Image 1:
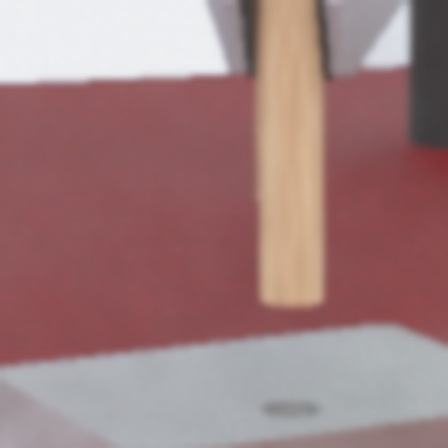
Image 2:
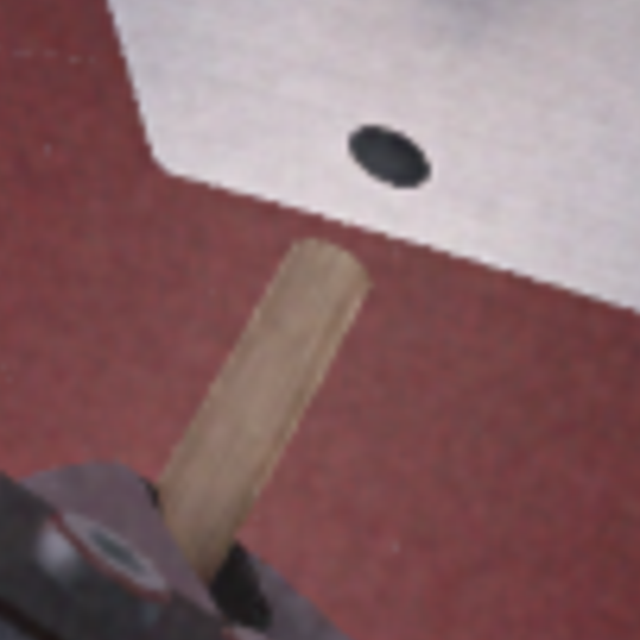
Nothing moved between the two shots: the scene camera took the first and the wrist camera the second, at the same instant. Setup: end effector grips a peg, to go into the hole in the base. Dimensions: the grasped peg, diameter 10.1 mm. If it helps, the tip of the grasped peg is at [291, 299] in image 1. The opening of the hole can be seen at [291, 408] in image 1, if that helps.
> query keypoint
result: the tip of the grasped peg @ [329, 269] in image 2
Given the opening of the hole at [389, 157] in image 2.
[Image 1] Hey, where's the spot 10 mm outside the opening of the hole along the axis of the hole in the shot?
[291, 349]

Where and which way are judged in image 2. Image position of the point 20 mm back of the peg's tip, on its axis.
[255, 404]

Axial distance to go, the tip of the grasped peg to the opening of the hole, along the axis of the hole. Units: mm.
18 mm

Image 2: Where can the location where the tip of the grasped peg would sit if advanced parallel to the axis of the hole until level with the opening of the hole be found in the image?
[389, 157]

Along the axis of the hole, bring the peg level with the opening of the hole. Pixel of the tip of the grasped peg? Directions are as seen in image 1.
[291, 408]
